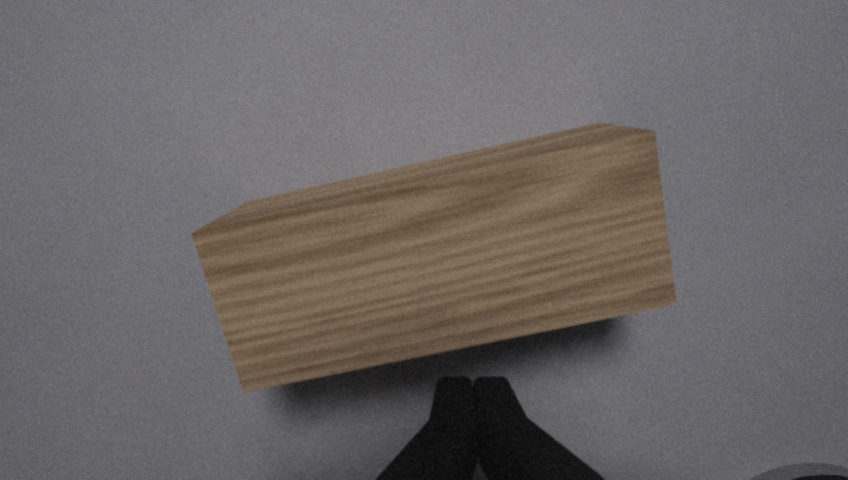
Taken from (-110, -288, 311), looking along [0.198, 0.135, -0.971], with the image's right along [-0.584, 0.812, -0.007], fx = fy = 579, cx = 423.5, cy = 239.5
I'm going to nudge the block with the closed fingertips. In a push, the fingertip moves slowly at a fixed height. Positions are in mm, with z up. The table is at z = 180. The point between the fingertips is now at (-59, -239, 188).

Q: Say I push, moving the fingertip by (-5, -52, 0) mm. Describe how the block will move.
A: It slides, and turns clockwise by about 30° (seen from above).

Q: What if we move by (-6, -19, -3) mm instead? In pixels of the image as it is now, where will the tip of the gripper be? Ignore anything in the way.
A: (424, 333)
